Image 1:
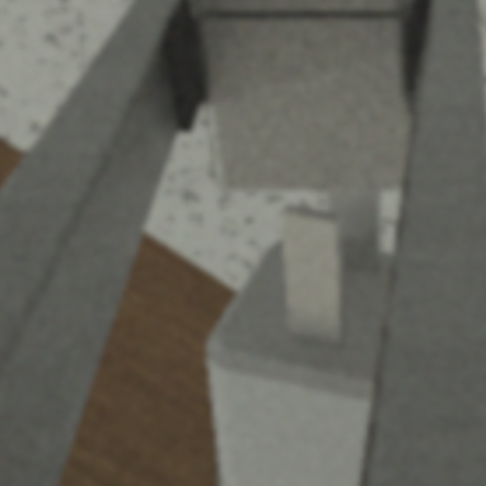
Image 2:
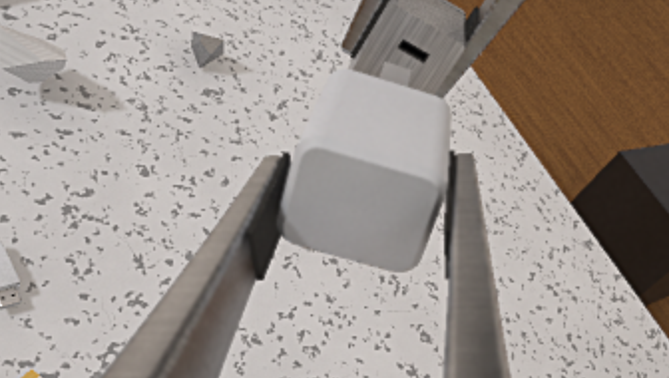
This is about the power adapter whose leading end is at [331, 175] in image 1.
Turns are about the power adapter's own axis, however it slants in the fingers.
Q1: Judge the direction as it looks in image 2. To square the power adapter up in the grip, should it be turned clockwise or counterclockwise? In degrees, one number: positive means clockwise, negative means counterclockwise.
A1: -20
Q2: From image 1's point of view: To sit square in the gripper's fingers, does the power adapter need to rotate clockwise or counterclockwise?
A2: clockwise
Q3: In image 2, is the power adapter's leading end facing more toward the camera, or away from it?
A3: away
